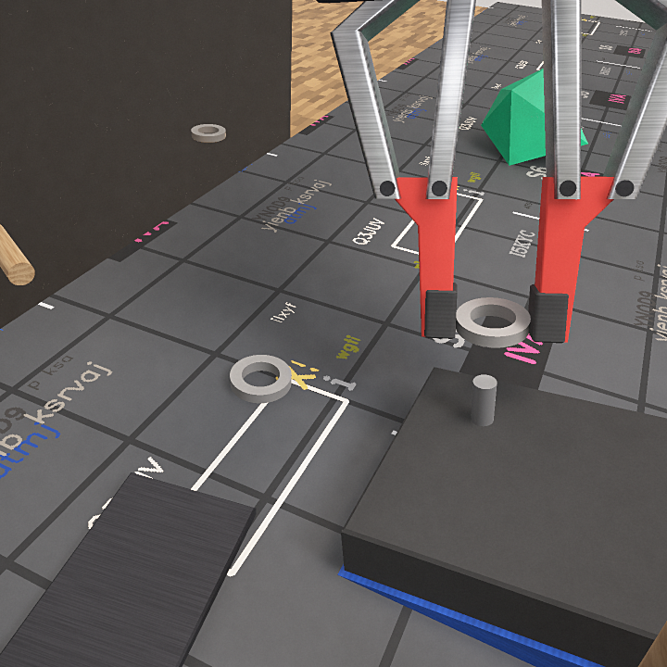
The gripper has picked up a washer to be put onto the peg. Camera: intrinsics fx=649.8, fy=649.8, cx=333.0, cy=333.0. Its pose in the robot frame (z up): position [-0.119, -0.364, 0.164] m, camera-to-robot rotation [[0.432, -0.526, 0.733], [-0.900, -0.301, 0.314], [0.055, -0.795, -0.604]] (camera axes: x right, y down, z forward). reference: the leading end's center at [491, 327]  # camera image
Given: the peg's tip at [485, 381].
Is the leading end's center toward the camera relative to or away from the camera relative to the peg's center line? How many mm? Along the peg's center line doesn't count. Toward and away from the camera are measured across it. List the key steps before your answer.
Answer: Leading end at [491, 327], peg at [485, 381]
Gap along the axis ≈ 8.1 mm
Pushed straight on, it lands at [490, 348]
Its miss has a component of 33.5 px away from the camera
Scale that way ≈ 1.9 px/mm
Offset = 33.5 / 1.9 = 17.6 mm
Answer: away, 17.6 mm
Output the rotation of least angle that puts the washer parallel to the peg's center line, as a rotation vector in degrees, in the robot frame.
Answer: [0, 0, 0]
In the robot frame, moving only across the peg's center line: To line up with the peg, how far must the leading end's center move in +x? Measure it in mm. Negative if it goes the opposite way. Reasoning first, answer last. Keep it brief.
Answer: Move right ≈ -0.7 mm, along [0.21, -0.97, 0.13]
Move away from the camera ≈ -17.7 mm, along [0.98, 0.20, -0.03]
x: -0.7 × 0.21 + -17.7 × 0.98 = -17.5 mm
Answer: -17.5
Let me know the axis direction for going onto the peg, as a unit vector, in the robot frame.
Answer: [0.00, -0.13, -0.99]
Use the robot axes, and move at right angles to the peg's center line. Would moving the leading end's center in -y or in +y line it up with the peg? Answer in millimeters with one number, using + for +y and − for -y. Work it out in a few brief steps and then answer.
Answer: Move right ≈ -0.7 mm, along [0.21, -0.97, 0.13]
Move away from the camera ≈ -17.7 mm, along [0.98, 0.20, -0.03]
y: -0.7 × -0.97 + -17.7 × 0.2 = -2.9 mm
Answer: -2.9
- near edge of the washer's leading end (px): [490, 348]
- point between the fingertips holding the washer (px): [492, 333]
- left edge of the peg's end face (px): [473, 380]
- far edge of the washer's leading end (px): [493, 309]
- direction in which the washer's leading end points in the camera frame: [0.06, 0.83, 0.55]
